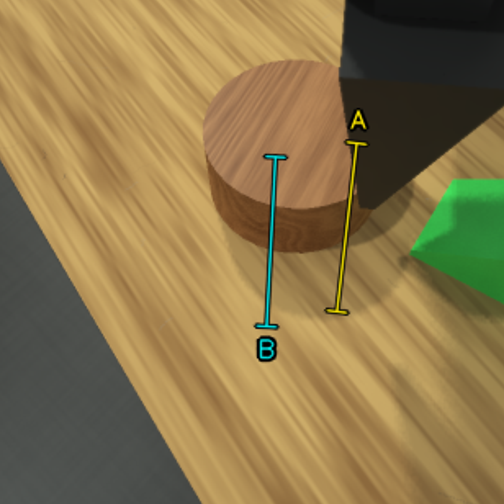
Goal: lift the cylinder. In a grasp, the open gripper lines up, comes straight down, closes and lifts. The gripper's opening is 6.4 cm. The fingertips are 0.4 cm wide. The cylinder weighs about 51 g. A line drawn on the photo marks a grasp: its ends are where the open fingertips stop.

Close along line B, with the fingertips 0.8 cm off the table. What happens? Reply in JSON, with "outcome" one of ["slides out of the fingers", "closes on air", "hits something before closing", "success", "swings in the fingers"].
{"outcome": "hits something before closing"}
